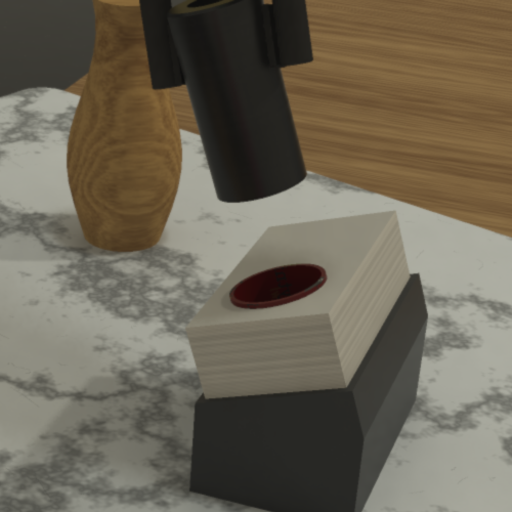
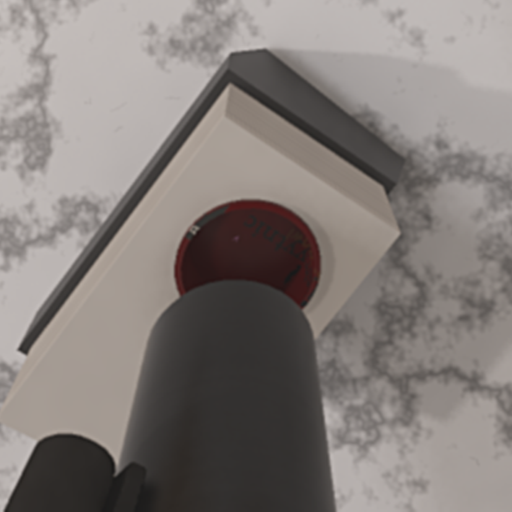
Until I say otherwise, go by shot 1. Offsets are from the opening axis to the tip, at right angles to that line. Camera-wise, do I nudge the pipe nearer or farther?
farther

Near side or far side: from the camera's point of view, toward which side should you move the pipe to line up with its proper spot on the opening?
Far side

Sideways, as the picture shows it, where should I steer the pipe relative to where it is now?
Further left

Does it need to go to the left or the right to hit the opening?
left

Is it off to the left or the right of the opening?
right
